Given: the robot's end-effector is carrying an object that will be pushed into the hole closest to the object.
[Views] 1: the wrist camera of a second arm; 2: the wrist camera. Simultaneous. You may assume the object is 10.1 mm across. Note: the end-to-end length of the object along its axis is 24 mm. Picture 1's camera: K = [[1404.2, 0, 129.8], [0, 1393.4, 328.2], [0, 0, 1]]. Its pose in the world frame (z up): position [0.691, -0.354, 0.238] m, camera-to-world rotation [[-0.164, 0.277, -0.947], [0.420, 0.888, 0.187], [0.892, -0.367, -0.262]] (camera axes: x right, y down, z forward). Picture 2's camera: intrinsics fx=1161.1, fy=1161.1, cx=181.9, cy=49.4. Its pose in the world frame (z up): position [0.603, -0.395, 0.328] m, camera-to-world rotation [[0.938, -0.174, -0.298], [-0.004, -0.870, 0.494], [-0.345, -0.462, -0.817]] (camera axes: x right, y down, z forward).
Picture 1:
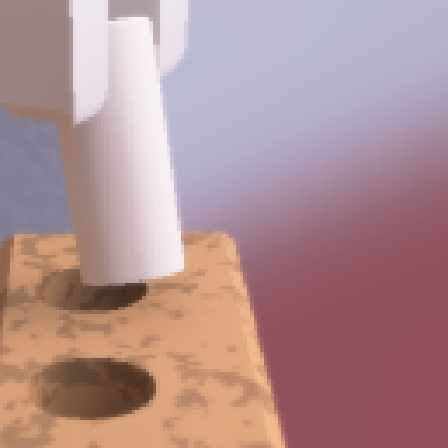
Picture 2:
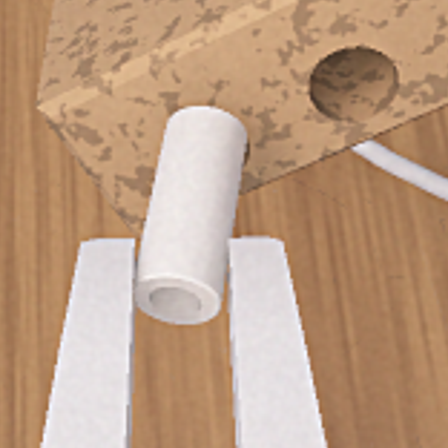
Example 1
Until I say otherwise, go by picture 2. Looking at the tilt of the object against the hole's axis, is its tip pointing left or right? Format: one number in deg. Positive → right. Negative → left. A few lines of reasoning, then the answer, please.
Tip at [206, 133]
20 mm back along its center line: [181, 269]
If it were straight, that would be at [211, 241]
The difference has a component of 31.3 px left
At about 9.03 px/mm, that's 31.3 / 9.03 = 3.5 mm
Its tail end leans asin(3.5 / 20) = 10° that way, so its tip points right
So: +10
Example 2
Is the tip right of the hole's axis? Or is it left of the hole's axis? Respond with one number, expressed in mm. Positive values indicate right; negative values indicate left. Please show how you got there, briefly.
Tip at [206, 133], hole at [205, 151]
Gap along the axis ≈ 2.5 mm
Pushed straight in, it lands at [206, 121]
Its miss has a component of 1.4 px right
Scale that way ≈ 7.89 px/mm
Offset = 1.4 / 7.89 = 0.2 mm
So: +0.2
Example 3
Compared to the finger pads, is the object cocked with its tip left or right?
right
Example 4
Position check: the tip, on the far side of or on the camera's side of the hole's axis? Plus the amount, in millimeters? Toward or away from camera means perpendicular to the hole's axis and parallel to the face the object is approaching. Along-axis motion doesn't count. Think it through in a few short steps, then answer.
Picture 2: tip at [206, 133], hole at [205, 151]
Picture 1: tip at [133, 274], hole at [90, 288]
Let g be the gap along the axis, d the offset away from picture 2's camera, and s the offset to the right in picture 2
s ≈ 0.2 mm
In picture 2 it looks -2.2 mm out along the axis: 0.61 g + 0.8 d = -2.2
In picture 1 it looks 1.3 mm out along the axis: 0.91 g + 0.19 d - 0.37 s = 1.3
Solving: g = 2.5 mm, d = -4.6 mm
So: 4.6 mm to the camera's side
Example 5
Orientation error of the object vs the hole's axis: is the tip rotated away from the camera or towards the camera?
towards
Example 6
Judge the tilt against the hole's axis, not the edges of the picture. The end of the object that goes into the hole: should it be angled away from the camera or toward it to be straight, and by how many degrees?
Away from the camera, 14°
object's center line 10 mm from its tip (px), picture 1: [118, 172]
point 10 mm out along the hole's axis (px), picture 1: [89, 194]
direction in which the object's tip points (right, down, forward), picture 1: [0.14, 0.97, 0.19]
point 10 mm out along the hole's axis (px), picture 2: [207, 201]
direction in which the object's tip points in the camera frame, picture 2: [0.16, -0.72, 0.68]
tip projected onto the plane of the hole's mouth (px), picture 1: [133, 297]
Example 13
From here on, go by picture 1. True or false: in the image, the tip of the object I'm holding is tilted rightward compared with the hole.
True
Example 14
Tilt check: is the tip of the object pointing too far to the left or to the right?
right
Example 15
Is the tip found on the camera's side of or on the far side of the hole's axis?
camera's side
